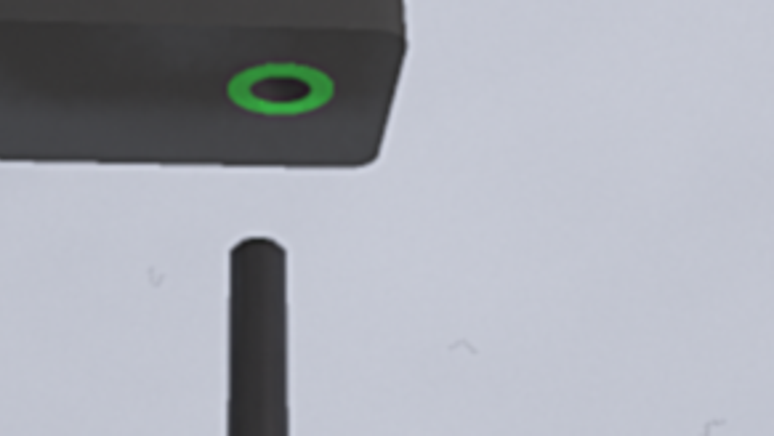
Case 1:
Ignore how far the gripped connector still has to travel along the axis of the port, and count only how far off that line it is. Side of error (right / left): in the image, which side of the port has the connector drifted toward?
Left
